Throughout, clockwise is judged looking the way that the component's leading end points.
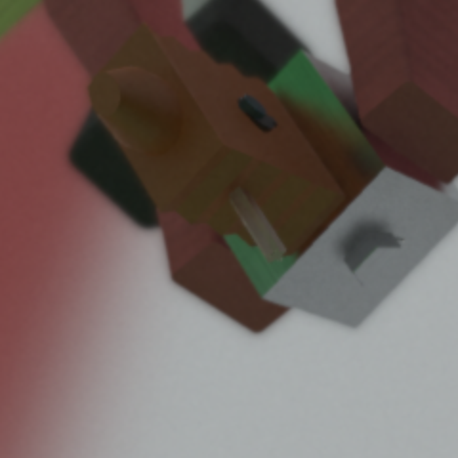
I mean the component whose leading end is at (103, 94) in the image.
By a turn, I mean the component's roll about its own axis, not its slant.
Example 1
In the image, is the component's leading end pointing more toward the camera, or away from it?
Toward
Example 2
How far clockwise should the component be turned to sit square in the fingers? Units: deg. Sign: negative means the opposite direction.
-8.9
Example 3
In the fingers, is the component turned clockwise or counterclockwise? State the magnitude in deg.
8.9° clockwise
